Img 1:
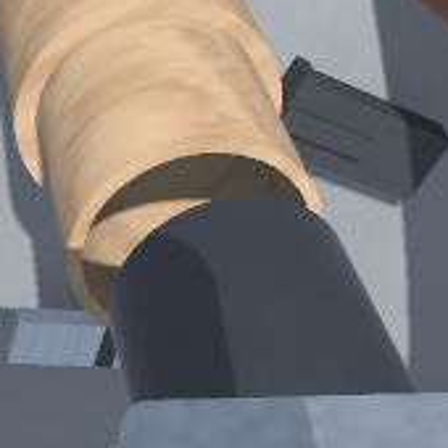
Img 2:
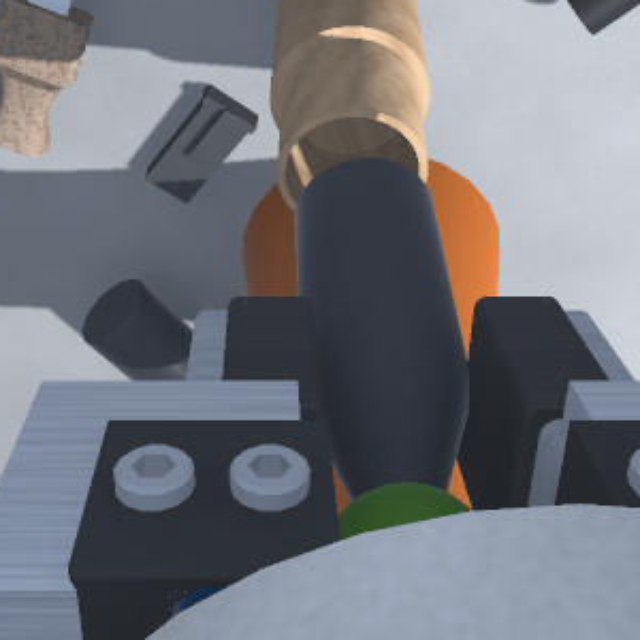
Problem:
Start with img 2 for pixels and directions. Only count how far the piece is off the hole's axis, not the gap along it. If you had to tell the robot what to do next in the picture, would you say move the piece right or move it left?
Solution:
I'd say move it left.
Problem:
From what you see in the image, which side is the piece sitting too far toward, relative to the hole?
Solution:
The right
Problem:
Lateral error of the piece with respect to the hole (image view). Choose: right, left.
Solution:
Right
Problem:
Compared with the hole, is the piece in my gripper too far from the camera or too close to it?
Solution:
It's too far from the camera.
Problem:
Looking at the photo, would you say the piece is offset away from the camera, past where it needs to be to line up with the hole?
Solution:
Yes
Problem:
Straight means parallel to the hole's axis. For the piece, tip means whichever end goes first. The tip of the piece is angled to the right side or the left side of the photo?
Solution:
It is angled to the left side.
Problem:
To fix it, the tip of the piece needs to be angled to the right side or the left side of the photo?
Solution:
It needs to be angled to the right side.
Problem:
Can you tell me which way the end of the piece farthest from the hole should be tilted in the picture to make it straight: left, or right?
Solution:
Left
